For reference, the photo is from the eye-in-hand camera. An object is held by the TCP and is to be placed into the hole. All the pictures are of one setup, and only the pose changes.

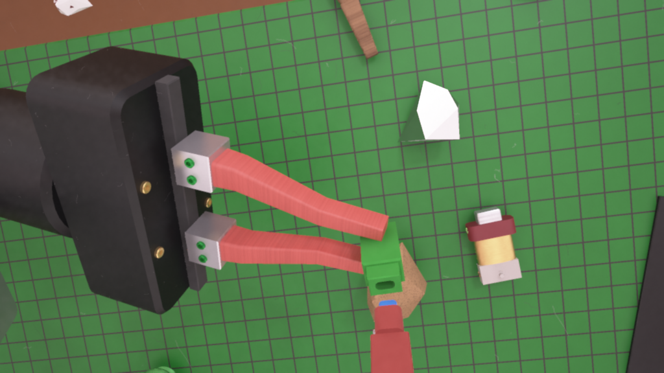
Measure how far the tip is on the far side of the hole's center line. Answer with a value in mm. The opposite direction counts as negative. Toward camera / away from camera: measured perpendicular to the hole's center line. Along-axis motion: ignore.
2
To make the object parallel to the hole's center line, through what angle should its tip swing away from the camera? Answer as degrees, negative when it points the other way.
-3
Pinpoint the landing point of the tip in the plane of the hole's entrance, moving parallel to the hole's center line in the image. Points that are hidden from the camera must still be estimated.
(386, 289)

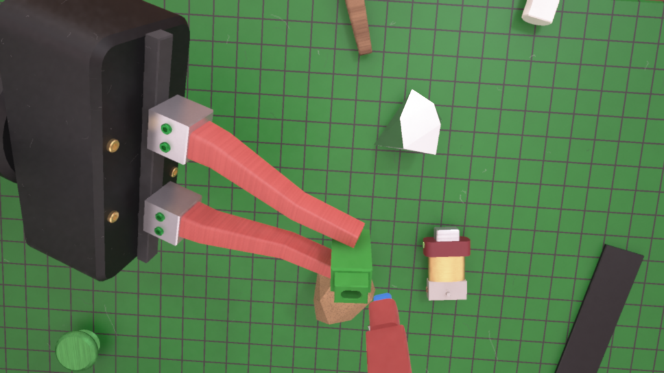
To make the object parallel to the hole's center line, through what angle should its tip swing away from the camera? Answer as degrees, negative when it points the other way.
-1
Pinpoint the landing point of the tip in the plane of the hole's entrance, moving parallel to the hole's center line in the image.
(382, 295)

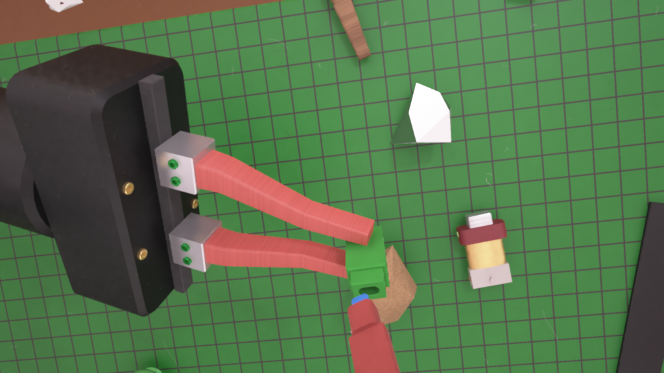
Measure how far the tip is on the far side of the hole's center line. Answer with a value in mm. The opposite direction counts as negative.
-1
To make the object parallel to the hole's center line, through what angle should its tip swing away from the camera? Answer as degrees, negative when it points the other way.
0
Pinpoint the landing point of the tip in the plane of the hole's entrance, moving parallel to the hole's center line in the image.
(359, 289)

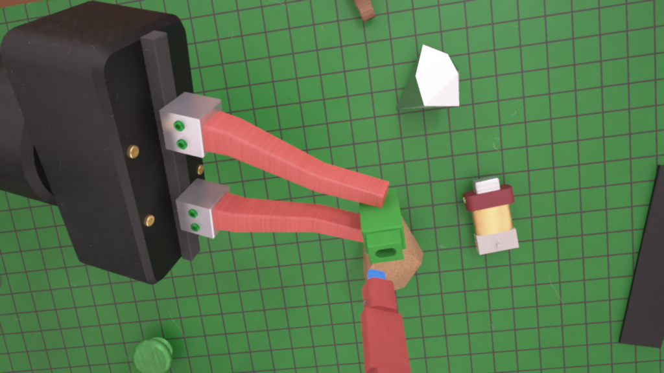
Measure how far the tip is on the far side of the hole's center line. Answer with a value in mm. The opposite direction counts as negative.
1
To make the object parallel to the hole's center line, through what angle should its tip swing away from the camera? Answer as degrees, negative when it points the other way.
7
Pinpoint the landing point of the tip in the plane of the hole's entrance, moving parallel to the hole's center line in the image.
(374, 256)

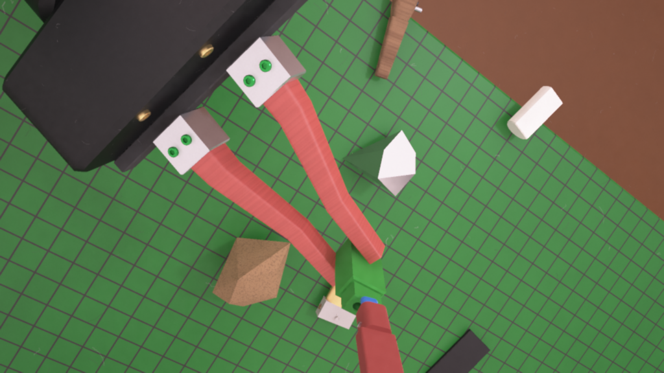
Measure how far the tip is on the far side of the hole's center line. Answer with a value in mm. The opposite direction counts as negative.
-4
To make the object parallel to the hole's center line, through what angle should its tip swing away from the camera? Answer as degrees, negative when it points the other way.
-2
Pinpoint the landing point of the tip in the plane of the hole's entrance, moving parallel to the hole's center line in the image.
(368, 299)

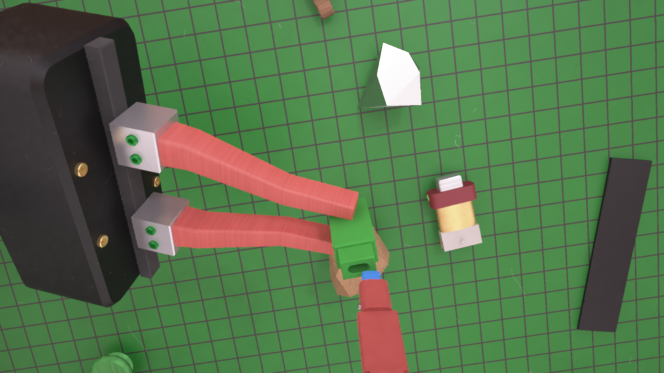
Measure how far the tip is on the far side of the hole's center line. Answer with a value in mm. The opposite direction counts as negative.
1
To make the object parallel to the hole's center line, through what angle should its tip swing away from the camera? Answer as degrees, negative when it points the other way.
5
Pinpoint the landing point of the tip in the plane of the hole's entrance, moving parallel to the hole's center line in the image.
(370, 269)

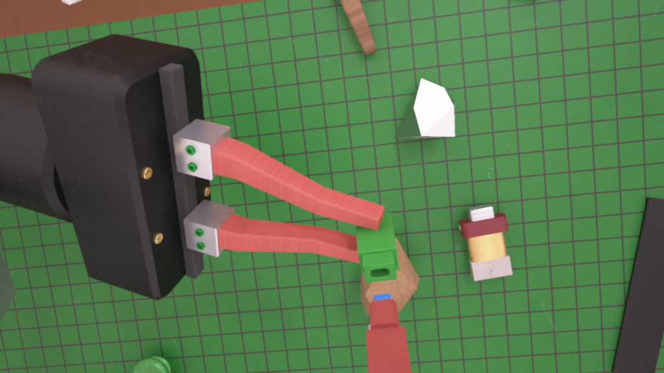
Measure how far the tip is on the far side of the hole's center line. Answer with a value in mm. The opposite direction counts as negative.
0
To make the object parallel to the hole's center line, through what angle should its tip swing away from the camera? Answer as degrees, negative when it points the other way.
0
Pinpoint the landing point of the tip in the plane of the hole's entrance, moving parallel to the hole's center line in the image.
(379, 273)

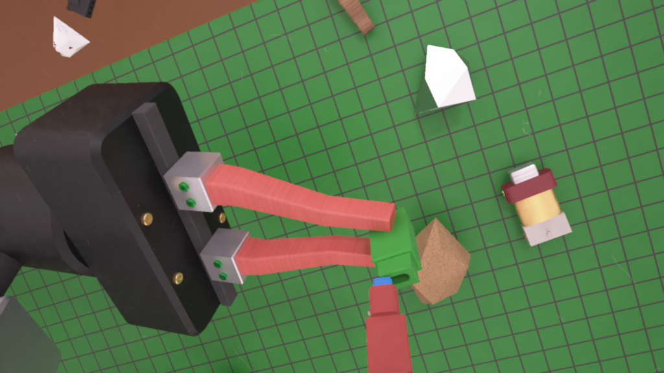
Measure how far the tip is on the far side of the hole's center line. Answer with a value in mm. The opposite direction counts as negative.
-1
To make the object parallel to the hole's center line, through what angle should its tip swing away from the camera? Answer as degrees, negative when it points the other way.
4
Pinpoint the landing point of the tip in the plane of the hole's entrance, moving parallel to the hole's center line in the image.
(382, 279)
